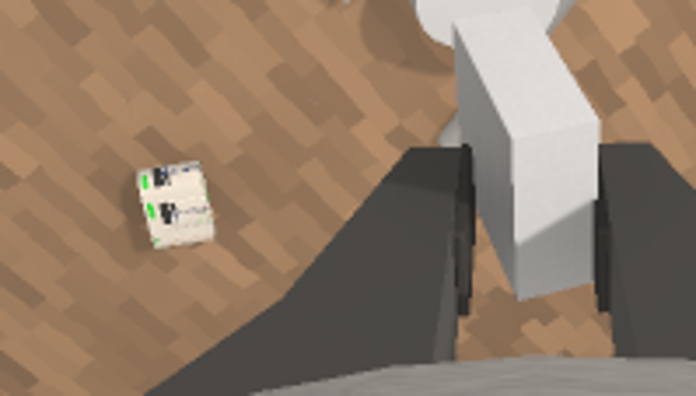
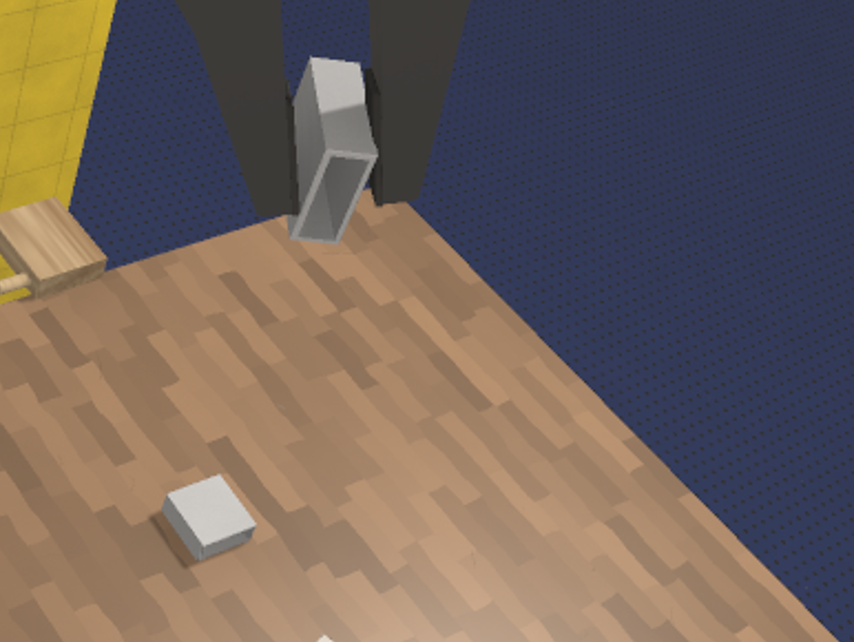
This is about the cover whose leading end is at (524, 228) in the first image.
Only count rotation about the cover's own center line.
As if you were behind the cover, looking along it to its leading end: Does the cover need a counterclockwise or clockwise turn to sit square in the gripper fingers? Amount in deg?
Clockwise, 17.3°

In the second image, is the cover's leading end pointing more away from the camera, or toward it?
Toward

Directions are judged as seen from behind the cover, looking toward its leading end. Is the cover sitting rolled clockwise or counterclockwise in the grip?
Counterclockwise

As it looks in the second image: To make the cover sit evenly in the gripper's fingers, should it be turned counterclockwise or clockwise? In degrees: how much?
Counterclockwise, 17.3°

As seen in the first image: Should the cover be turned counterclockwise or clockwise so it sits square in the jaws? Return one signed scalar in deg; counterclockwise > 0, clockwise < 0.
-17.3
